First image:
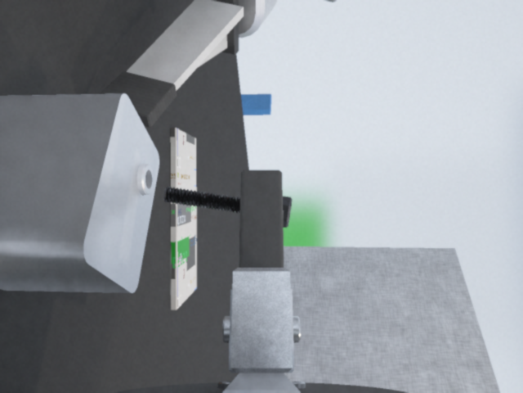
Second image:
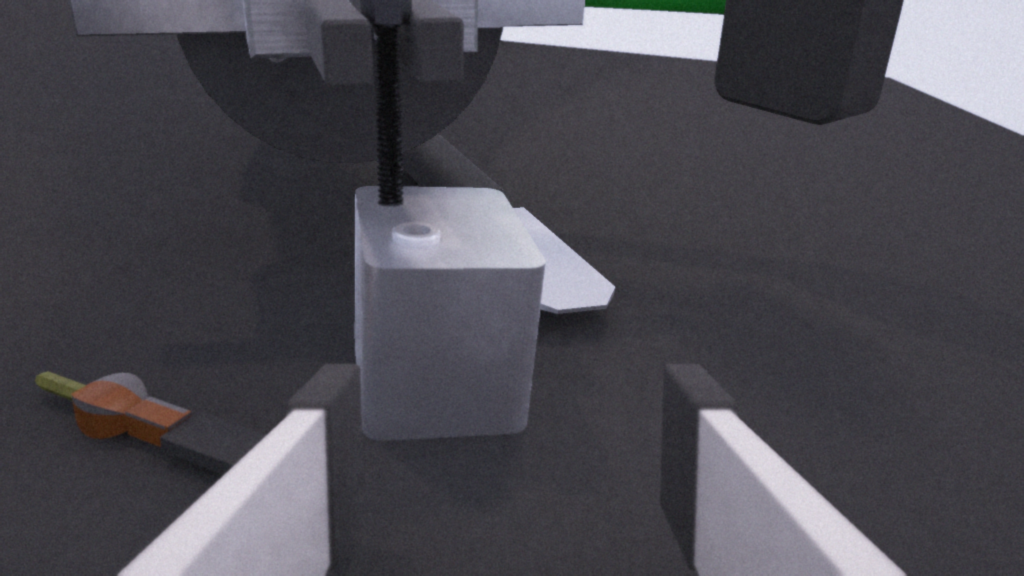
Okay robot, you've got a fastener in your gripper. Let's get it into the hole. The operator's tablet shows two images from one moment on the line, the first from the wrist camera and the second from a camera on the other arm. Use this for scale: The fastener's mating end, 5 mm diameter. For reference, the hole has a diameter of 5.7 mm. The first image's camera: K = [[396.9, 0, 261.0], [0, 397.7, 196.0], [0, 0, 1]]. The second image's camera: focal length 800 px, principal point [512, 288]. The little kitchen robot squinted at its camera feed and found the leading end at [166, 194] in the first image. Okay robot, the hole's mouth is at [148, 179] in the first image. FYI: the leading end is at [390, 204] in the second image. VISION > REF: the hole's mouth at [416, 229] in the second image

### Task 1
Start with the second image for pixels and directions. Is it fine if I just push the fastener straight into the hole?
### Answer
No. Swing the fastener's back end 3 deg right and 8 deg toward the camera, pivoting on its leading end. Shift the fastener 5.0 mm right and 1.9 mm toward the camera. Then push it straight in.
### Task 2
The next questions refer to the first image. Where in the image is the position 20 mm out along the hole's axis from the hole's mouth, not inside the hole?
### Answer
[216, 179]
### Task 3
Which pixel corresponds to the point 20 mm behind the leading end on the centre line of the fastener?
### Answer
[232, 204]
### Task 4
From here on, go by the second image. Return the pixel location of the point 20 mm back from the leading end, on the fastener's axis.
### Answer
[388, 95]
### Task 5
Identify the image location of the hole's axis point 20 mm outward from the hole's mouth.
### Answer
[421, 125]
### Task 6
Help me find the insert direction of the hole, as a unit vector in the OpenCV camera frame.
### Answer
[-0.09, 0.90, 0.42]
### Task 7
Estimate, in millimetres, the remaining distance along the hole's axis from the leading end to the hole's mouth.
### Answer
4.2 mm
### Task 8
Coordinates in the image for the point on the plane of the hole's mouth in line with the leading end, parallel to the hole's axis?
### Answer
[390, 225]
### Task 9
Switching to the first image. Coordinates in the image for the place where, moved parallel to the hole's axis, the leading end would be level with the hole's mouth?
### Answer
[152, 194]
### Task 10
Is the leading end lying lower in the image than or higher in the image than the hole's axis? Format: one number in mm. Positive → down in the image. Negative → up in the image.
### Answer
4.4
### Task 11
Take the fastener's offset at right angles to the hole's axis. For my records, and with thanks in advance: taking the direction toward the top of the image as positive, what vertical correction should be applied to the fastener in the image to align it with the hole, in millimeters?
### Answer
+4.4 mm
